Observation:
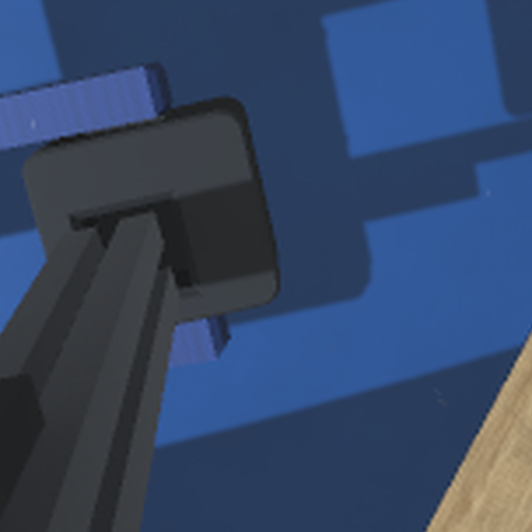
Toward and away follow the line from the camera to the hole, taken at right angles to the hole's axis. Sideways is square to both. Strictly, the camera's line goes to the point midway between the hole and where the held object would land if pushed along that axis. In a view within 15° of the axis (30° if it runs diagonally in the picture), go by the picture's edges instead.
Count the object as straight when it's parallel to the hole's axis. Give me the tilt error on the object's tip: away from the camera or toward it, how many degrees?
Toward the camera, 2°
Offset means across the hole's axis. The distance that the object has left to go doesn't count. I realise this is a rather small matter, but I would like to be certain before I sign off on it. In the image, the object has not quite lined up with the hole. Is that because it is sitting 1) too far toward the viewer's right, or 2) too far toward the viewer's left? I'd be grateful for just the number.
2
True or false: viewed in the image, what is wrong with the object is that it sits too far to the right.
False
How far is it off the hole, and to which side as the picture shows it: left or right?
1.6 mm to the left
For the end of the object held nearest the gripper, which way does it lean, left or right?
right
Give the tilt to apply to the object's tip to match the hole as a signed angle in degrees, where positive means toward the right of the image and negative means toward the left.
+2°
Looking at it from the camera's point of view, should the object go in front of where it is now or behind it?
front
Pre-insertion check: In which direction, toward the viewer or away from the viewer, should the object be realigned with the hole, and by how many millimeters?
Toward the viewer, 1.3 mm
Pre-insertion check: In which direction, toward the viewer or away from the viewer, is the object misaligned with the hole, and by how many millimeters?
Away from the viewer, 1.3 mm
